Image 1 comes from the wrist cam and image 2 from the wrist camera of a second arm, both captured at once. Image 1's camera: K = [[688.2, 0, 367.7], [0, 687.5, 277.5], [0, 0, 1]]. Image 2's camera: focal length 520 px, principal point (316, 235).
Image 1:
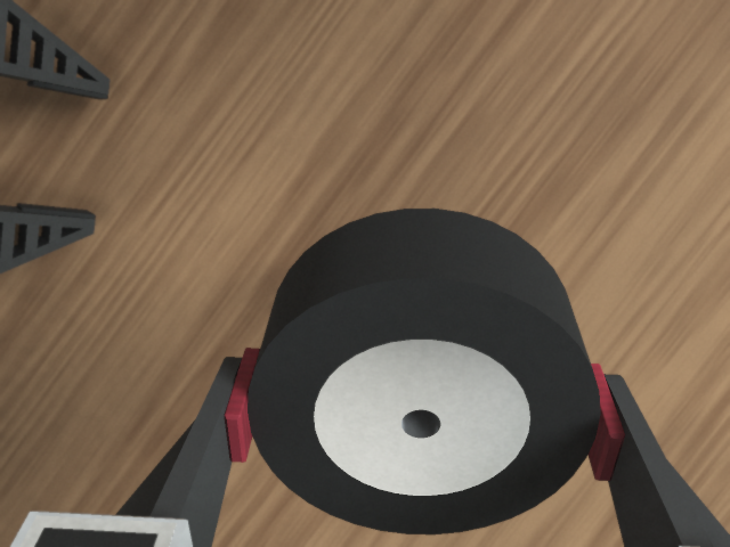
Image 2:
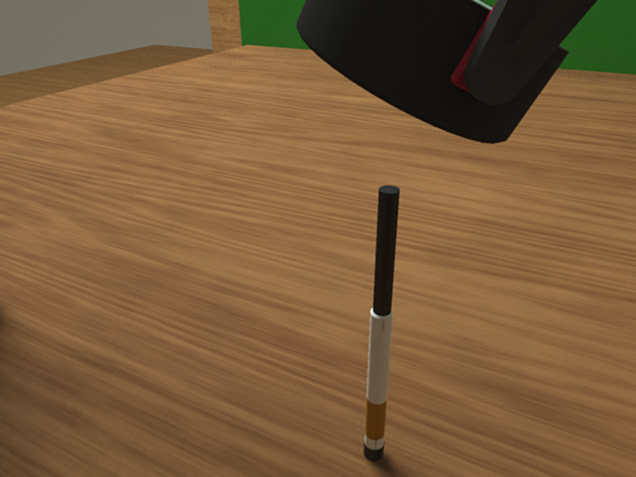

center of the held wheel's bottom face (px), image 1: (419, 339)
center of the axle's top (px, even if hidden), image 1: (425, 309)
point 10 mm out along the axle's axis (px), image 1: (434, 318)
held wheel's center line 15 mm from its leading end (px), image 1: (420, 401)
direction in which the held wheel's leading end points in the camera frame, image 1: [0.05, -0.55, 0.84]
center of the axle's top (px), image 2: (389, 189)
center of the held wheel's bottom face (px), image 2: (402, 79)
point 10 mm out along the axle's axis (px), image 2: (391, 151)
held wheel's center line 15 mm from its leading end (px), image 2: (440, 11)
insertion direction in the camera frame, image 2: [0.01, 0.88, 0.48]
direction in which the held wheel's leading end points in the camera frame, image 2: [-0.42, 0.76, 0.49]
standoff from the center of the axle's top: 28.0 mm
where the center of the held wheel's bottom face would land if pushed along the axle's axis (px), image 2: (394, 199)
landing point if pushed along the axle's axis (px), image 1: (396, 307)
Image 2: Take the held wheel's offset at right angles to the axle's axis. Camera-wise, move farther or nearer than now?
Farther
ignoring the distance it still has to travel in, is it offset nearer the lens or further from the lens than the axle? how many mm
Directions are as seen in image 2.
nearer the lens, 5.9 mm
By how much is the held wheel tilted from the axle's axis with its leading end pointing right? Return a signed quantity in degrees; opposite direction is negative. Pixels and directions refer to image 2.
-26
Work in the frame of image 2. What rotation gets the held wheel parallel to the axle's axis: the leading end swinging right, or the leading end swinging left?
right
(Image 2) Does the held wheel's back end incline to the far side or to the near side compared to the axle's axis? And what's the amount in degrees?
0 deg
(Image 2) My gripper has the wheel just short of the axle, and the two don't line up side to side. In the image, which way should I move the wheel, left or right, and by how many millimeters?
Left, 1.5 mm
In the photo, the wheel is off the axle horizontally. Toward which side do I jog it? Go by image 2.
The left side
